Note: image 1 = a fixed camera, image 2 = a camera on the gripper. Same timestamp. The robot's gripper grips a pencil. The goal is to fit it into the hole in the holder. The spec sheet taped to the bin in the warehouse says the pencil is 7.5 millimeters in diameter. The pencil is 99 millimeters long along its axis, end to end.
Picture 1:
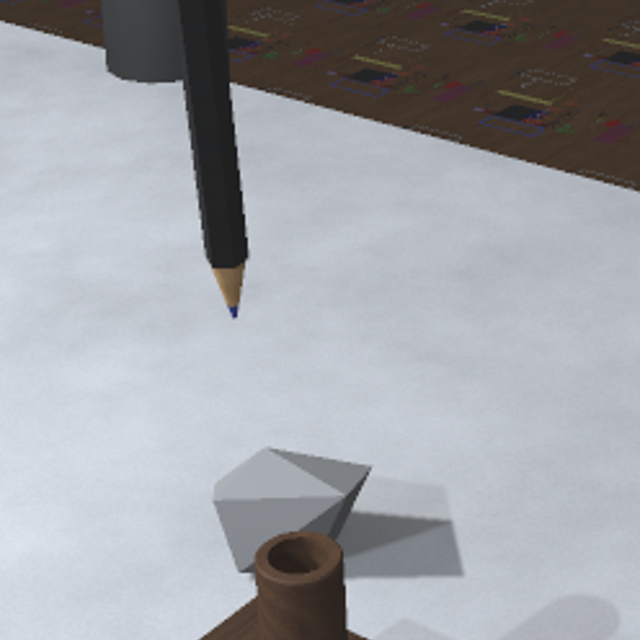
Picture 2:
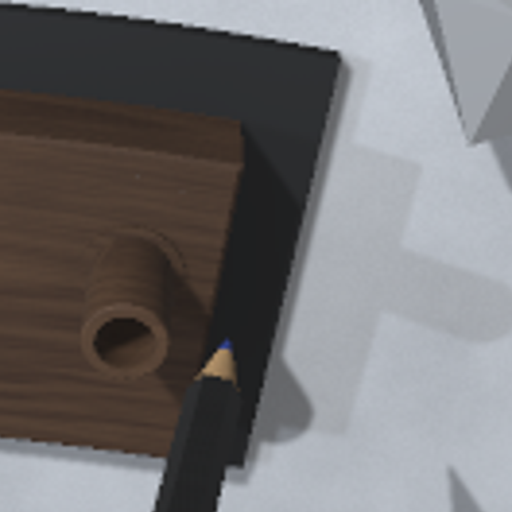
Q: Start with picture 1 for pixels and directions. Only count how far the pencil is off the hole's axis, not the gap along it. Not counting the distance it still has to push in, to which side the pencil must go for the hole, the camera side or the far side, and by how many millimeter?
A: To the camera side, 24.8 mm.
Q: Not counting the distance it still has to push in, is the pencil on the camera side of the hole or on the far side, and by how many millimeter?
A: On the far side, 24.8 mm.
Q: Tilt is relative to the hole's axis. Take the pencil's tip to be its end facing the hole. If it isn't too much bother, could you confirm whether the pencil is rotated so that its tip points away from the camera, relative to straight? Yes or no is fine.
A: Yes
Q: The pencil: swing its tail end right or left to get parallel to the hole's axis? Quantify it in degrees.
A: 2° right
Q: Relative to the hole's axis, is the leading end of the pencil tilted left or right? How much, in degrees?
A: 2° right
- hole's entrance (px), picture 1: x=298, y=555
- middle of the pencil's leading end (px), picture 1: x=234, y=317
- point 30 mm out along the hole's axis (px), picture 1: x=287, y=399
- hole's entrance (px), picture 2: x=125, y=343
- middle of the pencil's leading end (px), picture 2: x=228, y=342
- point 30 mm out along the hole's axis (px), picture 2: x=116, y=446
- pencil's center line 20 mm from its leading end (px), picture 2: x=205, y=428
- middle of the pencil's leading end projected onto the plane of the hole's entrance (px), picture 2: x=225, y=238
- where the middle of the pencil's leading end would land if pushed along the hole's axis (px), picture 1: x=247, y=478
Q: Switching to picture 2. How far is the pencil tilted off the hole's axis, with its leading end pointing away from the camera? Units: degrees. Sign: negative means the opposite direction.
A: -4
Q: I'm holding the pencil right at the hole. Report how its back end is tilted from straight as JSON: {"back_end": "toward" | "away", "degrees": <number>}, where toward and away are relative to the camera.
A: {"back_end": "away", "degrees": 4}
